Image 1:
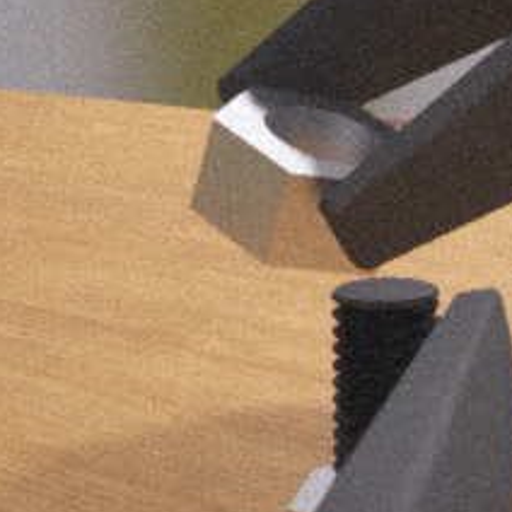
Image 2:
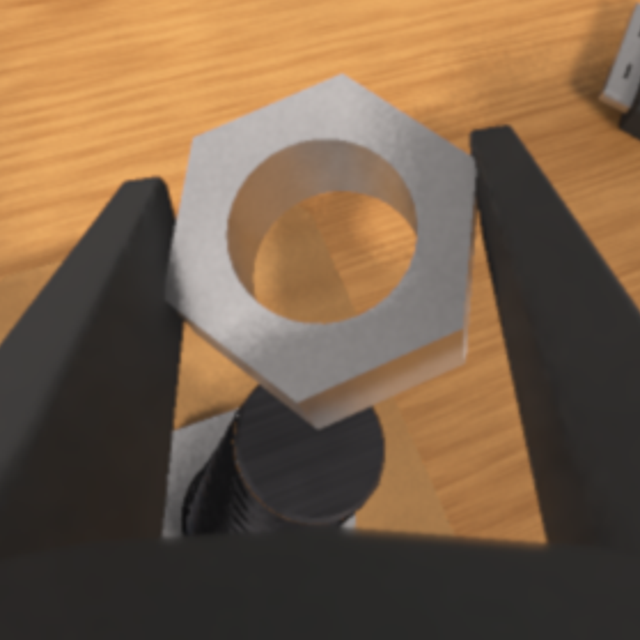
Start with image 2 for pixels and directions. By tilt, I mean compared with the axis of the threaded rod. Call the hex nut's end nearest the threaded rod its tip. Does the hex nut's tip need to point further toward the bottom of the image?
Yes
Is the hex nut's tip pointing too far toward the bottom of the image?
No
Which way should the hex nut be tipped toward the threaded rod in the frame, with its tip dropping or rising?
dropping
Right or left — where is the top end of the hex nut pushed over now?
It is pushed over to the left.
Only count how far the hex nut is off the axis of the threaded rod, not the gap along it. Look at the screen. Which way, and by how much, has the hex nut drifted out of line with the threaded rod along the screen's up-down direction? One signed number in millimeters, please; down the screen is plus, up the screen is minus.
-16.2 mm
